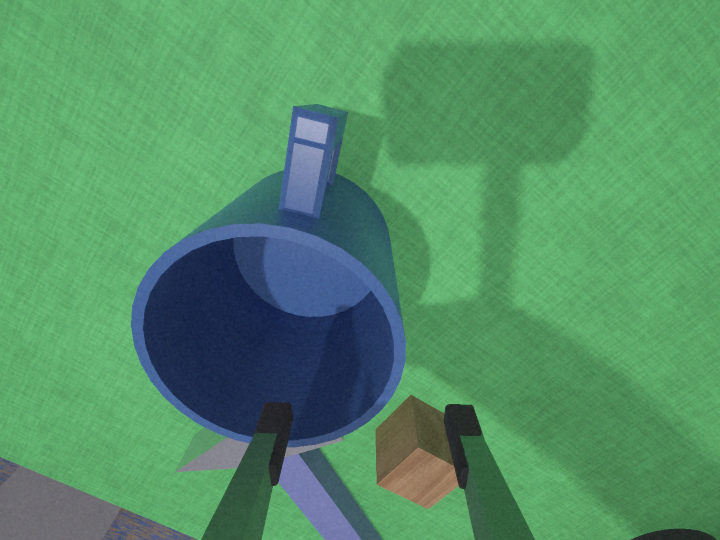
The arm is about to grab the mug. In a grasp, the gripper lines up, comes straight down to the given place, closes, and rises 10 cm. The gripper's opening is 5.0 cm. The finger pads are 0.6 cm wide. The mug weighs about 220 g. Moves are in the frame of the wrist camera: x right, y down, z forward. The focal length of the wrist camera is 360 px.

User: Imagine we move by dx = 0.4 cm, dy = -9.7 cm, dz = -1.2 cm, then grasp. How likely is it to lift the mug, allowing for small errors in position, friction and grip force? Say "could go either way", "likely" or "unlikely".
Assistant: unlikely

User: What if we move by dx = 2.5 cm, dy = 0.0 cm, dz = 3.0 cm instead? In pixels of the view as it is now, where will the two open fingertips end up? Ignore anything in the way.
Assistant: (366, 382) and (487, 383)

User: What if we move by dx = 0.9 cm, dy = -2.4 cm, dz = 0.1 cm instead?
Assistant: (320, 338) and (471, 339)

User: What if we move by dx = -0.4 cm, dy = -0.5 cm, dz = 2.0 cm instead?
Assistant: (292, 378) and (421, 379)

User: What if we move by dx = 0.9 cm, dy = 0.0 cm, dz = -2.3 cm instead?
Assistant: (311, 445) and (499, 447)
